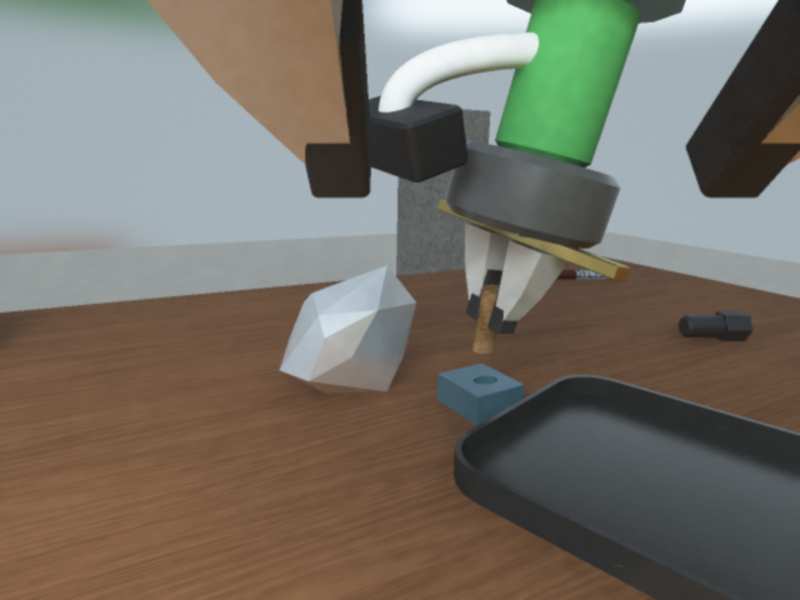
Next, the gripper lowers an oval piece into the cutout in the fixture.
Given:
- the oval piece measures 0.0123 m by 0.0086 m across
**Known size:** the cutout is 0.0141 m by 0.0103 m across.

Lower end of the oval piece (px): [483, 349]
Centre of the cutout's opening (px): [485, 380]
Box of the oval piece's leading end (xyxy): [472, 345, 493, 353]
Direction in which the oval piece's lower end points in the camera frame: [-0.09, 0.92, 0.37]
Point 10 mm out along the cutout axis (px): [486, 362]
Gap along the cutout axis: 15.9 mm
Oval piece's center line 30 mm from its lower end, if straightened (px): [486, 293]
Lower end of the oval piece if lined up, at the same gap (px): [487, 351]
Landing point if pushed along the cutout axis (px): [481, 378]
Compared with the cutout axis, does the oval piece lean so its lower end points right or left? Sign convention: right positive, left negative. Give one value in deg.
-5.1
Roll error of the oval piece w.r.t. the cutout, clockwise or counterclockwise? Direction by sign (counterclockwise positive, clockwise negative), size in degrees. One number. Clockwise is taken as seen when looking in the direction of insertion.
0.0
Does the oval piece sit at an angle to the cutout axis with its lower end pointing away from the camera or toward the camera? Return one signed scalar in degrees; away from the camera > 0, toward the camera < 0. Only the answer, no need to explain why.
6.3
